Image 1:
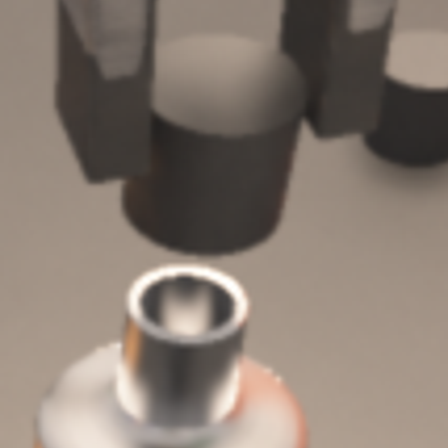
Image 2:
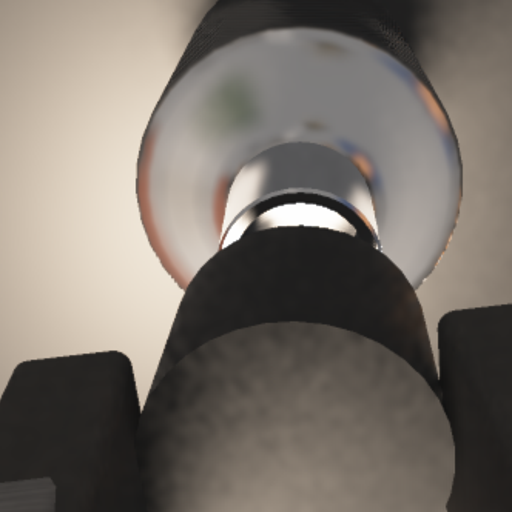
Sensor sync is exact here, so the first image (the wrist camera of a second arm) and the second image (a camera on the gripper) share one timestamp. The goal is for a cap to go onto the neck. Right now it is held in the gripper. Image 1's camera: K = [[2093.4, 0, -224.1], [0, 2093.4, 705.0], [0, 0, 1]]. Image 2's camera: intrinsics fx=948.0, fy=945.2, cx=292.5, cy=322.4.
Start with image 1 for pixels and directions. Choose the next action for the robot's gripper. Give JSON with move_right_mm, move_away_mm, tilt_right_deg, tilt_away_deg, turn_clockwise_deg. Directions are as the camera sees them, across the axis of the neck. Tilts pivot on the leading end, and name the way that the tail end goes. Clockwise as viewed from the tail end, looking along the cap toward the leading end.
{"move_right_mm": -0.1, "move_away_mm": 0.1, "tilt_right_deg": -2, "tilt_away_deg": 2, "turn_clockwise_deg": 0}
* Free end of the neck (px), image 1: (187, 302)
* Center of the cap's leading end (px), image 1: (200, 206)
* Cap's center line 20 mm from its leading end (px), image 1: (221, 91)
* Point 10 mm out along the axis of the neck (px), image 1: (194, 249)
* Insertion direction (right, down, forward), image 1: [0.04, 0.66, 0.75]
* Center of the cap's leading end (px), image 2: (300, 343)
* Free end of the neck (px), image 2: (300, 268)
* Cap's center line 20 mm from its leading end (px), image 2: (294, 458)
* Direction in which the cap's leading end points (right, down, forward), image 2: [0.03, -0.41, 0.91]
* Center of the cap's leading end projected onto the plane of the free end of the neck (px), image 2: (299, 267)
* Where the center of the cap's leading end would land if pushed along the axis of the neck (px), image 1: (188, 303)
